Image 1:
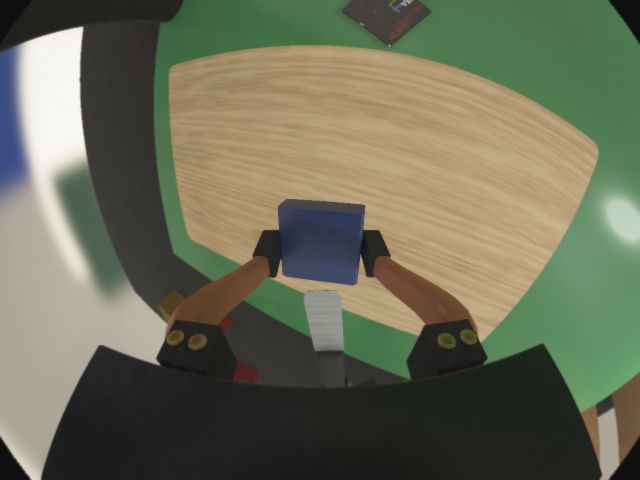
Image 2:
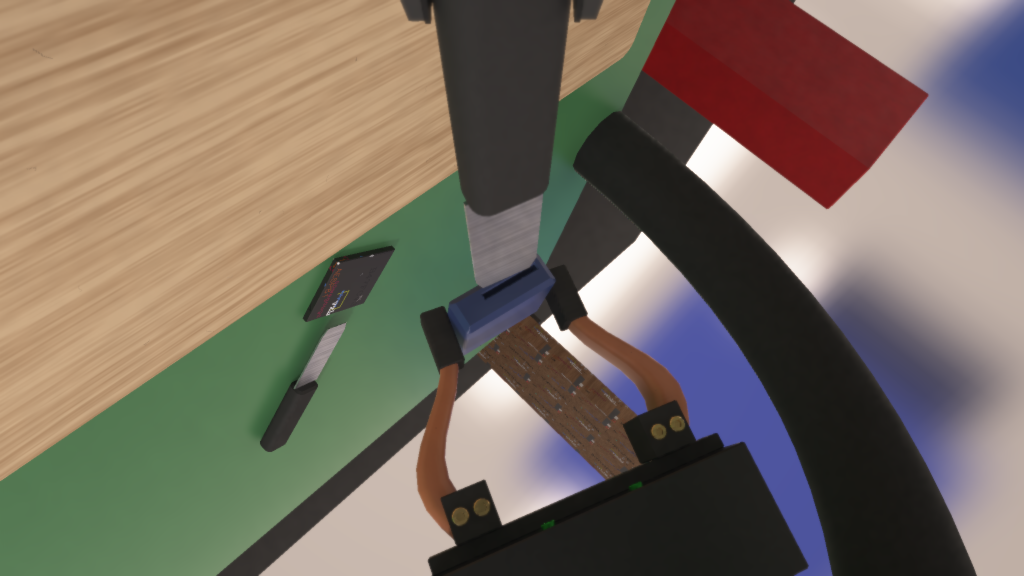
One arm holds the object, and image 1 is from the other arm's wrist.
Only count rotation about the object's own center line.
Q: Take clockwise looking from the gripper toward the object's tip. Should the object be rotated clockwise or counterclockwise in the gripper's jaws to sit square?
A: clockwise
